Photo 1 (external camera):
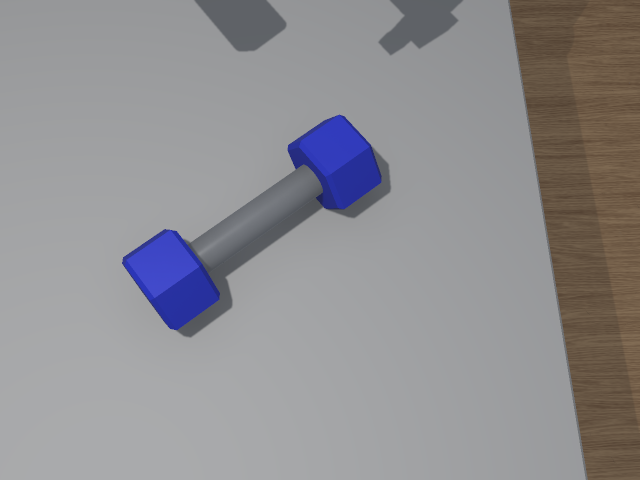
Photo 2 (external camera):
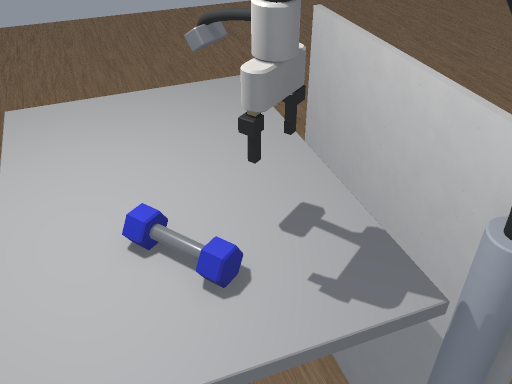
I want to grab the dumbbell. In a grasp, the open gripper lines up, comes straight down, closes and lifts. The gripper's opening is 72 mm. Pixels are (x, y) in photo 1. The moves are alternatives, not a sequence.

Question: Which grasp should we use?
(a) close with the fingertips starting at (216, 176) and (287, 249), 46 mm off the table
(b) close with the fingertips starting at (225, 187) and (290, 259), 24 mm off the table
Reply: (b)

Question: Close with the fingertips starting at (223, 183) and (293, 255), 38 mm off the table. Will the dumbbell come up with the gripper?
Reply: No.

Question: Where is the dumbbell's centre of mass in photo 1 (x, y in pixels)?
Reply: (255, 219)

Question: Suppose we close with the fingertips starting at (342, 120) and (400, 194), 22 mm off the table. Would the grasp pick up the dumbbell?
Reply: No

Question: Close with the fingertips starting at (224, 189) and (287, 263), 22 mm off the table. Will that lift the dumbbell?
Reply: Yes
